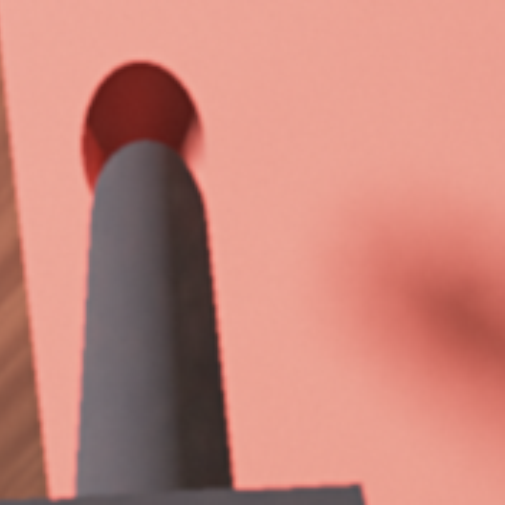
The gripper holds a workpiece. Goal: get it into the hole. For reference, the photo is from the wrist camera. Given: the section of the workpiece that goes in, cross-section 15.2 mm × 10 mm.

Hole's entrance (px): [143, 151]
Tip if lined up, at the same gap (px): [150, 226]
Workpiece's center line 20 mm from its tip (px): [150, 317]
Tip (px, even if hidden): [148, 227]
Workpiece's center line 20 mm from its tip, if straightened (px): [156, 316]
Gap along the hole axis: 21 mm

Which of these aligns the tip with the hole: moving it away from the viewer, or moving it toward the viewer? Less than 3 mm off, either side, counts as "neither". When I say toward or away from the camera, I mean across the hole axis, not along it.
neither
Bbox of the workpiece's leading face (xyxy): [100, 150, 196, 301]
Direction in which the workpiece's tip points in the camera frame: [0.00, -0.51, 0.86]
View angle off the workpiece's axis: 19°

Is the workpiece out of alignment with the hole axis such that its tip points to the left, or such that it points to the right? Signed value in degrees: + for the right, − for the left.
1

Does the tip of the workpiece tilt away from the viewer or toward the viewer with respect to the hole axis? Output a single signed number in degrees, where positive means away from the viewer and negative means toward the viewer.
0
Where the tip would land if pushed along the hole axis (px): [142, 151]
